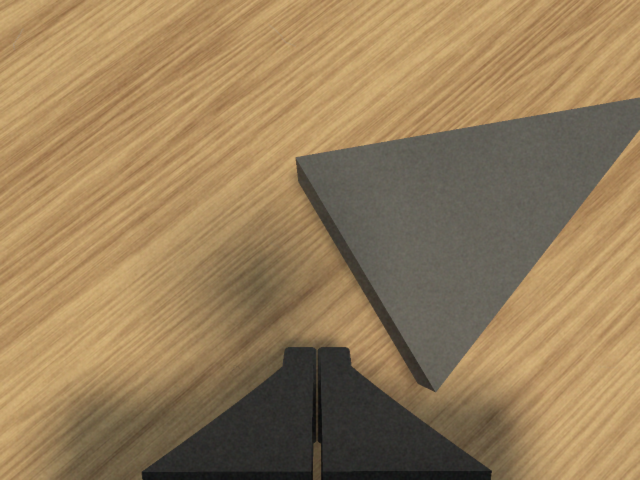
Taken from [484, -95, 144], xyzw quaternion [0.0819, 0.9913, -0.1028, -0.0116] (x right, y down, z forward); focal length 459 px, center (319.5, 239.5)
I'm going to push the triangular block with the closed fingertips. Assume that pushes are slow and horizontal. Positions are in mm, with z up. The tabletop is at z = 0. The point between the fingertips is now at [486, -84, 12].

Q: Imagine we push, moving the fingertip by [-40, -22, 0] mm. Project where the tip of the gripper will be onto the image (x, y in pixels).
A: [439, 274]

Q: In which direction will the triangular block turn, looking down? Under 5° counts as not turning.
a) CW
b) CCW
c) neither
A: b
